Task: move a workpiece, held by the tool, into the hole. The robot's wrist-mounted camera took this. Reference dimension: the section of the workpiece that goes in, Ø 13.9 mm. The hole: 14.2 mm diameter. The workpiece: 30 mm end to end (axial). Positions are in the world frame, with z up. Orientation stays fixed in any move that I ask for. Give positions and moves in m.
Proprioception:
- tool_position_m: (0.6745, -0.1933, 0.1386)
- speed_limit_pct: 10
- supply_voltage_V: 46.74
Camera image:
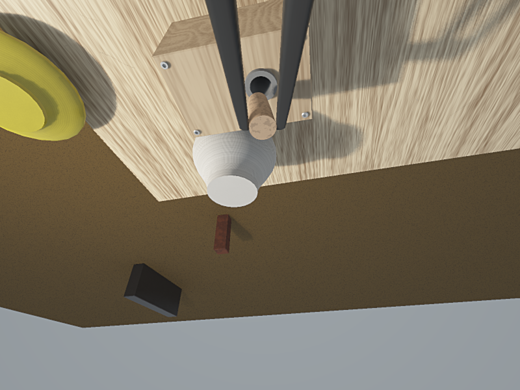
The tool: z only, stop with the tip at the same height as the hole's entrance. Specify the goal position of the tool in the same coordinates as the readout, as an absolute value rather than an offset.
(0.6745, -0.1933, 0.1284)
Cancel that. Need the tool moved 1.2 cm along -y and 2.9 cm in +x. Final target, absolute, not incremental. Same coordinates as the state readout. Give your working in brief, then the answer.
Now at (0.6745, -0.1933, 0.1386)
Move by (0.0290, -0.0120, 0.0000)
x: 0.6745 + 0.0290 = 0.7035
y: -0.1933 - 0.0120 = -0.2053
z: 0.1386 + 0.0000 = 0.1386
=> (0.7035, -0.2053, 0.1386)
